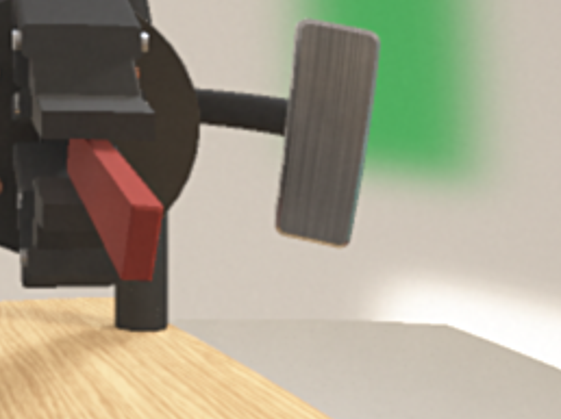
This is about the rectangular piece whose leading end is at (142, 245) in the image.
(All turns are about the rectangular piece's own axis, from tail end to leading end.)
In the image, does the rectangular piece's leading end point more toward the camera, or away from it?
toward
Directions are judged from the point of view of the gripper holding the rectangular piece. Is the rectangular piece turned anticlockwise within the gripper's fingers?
yes
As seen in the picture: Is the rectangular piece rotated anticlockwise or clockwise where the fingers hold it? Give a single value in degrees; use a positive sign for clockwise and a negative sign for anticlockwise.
4
